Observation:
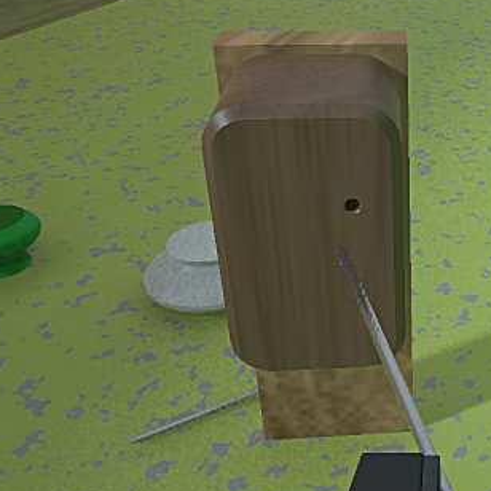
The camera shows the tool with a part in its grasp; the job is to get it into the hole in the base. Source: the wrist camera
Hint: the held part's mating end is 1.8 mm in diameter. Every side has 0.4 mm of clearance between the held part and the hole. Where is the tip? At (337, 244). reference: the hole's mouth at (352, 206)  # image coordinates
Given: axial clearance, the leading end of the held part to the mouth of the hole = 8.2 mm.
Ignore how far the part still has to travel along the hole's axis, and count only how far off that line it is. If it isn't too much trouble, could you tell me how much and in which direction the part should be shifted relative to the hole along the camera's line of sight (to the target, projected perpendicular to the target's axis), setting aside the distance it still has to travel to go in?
3 mm toward the camera
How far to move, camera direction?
3 mm toward the camera.
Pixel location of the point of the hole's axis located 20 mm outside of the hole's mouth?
(348, 266)
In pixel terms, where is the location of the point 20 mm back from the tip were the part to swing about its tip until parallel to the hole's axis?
(331, 313)
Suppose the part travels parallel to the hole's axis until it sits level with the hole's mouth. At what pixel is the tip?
(340, 220)
